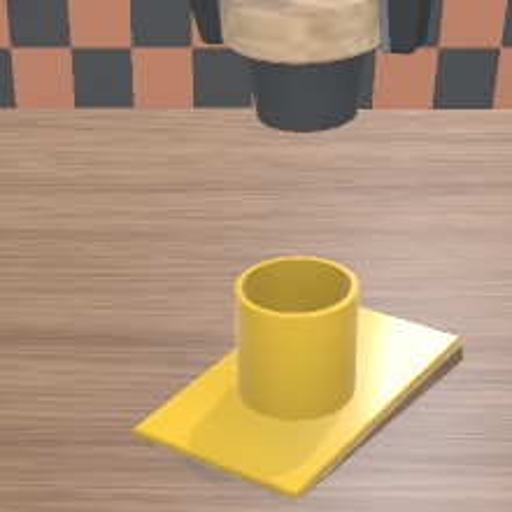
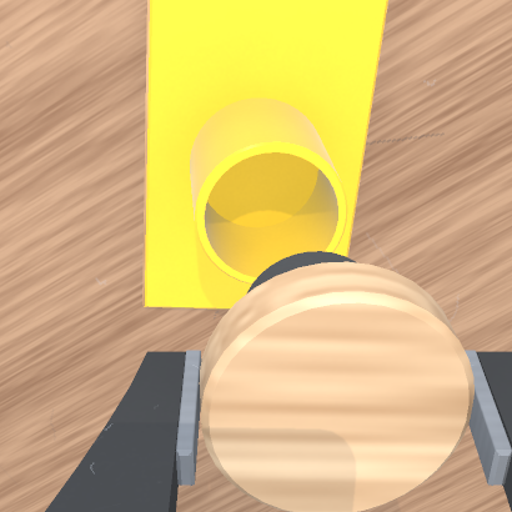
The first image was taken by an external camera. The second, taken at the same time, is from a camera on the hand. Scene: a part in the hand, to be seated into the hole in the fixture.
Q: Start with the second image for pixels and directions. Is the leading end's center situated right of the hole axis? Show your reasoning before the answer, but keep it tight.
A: Leading end at [311, 316], hole at [271, 218]
Gap along the axis ≈ 41.2 mm
Pushed straight in, it lands at [279, 209]
Its miss has a component of 9.8 px right
Scale that way ≈ 5.24 px/mm
Offset = 9.8 / 5.24 = 1.9 mm
=> yes

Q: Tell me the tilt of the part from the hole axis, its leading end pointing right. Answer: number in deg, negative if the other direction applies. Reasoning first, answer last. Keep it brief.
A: Leading end at [311, 316]
20 mm back along its center line: [332, 391]
If it were straight, that would be at [334, 391]
The difference has a component of 2.1 px left
At about 7.58 px/mm, that's 2.1 / 7.58 = 0.3 mm
Its tail end leans asin(0.3 / 20) = 1° that way, so its leading end points right
=> 1

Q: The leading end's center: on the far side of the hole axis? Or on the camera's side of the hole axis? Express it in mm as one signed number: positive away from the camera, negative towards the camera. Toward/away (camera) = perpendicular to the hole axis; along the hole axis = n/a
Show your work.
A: The second image: leading end at [311, 316], hole at [271, 218]
The first image: leading end at [307, 112], hole at [296, 285]
Let g be the gap along the axis, d the offset away from the second image's camera, and s the offset to the right in the second image
s ≈ 1.9 mm
In the second image it looks 15.7 mm out along the axis: 0.41 g + 0.91 d - 0.01 s = 15.7
In the first image it looks 36.5 mm out along the axis: 0.88 g - 0.47 d - 0.1 s = 36.5
Solving: g = 41.0 mm, d = -1.2 mm
=> -1.2

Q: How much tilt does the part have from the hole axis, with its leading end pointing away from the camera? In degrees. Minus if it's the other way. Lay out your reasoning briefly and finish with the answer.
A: If it were straight, the part would be seen about 31° from end-on
It's seen about 31° from end-on
Its tail end leans 31 - 31 = 0°
=> 0
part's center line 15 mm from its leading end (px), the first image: [306, 41]
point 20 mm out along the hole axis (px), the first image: [296, 206]
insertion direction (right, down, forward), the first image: [0.05, 0.75, 0.66]
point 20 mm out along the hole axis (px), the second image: [284, 264]
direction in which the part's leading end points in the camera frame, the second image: [-0.08, -0.55, 0.83]
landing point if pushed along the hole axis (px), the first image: [305, 283]

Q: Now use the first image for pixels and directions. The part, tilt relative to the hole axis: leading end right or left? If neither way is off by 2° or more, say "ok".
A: ok

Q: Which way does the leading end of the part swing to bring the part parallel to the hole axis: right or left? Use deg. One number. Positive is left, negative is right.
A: 1
